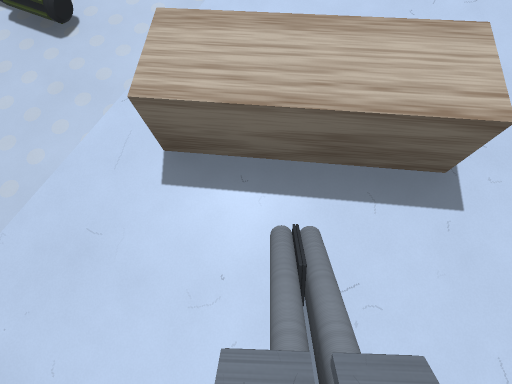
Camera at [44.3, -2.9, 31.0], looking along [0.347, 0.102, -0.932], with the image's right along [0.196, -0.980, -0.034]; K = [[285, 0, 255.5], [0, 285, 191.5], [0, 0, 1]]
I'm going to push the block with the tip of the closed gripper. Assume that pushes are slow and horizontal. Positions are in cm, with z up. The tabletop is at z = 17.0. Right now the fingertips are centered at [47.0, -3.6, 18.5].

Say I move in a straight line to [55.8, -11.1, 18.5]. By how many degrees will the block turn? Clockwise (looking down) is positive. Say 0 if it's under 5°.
-21

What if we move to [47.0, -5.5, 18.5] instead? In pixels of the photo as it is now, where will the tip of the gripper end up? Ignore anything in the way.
[335, 249]

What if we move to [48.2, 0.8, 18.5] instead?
[204, 197]

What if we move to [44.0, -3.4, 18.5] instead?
[276, 313]
